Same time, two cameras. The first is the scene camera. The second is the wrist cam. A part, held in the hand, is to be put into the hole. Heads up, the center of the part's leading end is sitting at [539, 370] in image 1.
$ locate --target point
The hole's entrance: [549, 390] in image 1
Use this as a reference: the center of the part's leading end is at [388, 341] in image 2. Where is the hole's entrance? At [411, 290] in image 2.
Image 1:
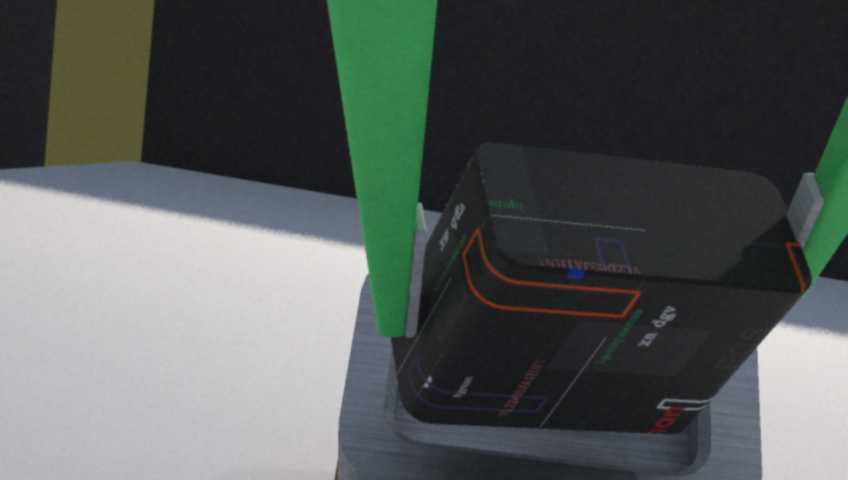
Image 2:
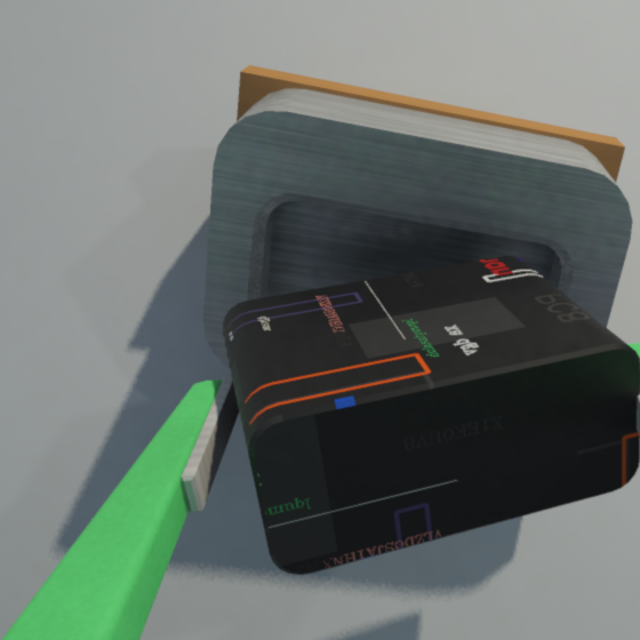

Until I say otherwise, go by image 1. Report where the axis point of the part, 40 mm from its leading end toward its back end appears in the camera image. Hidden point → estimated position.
[634, 233]

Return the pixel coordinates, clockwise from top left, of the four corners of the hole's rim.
[407, 314], [699, 349], [700, 470], [390, 432]

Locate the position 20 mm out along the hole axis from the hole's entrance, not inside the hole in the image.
[562, 331]

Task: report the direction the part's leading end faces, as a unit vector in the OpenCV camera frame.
[-0.32, 0.61, 0.72]

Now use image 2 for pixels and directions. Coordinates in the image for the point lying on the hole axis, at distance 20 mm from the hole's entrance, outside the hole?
[409, 332]

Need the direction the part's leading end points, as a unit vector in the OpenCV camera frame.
[-0.36, -0.39, 0.85]

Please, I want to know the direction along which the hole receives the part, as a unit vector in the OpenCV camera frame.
[-0.09, -0.43, 0.90]

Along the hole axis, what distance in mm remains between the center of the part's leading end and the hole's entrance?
14.0 mm

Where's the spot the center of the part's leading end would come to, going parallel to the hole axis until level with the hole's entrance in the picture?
[391, 311]

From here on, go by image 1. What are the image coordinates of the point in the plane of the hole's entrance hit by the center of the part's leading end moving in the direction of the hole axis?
[531, 410]

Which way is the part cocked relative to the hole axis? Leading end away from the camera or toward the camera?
Toward

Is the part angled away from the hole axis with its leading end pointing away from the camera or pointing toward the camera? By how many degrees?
Toward, 6°

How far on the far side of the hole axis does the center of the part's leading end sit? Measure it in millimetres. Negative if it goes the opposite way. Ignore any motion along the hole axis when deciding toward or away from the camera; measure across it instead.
-5.3

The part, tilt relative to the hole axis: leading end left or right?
Left

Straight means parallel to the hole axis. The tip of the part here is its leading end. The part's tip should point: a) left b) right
b

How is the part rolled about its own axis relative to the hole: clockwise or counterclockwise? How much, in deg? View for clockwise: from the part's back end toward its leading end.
Counterclockwise, 15°

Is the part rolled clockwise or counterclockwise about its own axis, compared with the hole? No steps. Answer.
Counterclockwise

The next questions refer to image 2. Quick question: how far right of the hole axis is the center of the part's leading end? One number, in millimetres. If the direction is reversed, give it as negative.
-3.5

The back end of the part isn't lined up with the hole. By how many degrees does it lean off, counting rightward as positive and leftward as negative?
+16°

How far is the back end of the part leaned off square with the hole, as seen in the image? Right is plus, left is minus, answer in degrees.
16°
